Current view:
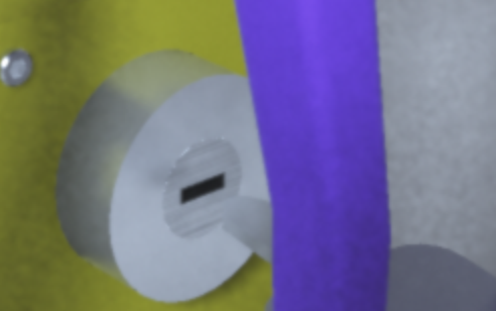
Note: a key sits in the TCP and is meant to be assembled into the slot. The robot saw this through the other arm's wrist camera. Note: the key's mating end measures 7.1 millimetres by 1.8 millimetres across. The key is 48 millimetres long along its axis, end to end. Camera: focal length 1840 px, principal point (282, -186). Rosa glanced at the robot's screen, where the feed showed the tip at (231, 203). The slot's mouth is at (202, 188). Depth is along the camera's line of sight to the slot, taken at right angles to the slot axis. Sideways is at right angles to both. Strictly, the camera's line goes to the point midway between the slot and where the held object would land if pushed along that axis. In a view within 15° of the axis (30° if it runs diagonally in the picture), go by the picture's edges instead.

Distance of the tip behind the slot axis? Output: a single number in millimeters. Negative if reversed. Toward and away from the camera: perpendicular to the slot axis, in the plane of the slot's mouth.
0
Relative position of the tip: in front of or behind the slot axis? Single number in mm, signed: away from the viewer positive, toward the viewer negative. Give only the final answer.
0
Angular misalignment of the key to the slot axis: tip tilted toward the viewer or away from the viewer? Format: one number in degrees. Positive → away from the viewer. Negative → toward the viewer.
2.4
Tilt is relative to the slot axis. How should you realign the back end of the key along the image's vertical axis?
Tilt it up
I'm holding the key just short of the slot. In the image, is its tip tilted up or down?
Up
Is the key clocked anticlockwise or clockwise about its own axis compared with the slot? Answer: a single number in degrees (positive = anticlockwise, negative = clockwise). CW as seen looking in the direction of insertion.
0.2
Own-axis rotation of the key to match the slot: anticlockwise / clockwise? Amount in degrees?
0.2° clockwise
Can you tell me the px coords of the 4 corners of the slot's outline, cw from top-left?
(179, 189), (225, 171), (224, 187), (179, 205)
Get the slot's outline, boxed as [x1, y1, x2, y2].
[179, 171, 225, 205]
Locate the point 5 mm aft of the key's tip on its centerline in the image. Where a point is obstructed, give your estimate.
(255, 221)
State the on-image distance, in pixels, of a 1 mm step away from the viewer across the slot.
5.4
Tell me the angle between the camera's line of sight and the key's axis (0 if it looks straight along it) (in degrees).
46.3
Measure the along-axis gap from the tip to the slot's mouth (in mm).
5
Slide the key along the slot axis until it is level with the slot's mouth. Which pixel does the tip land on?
(202, 188)
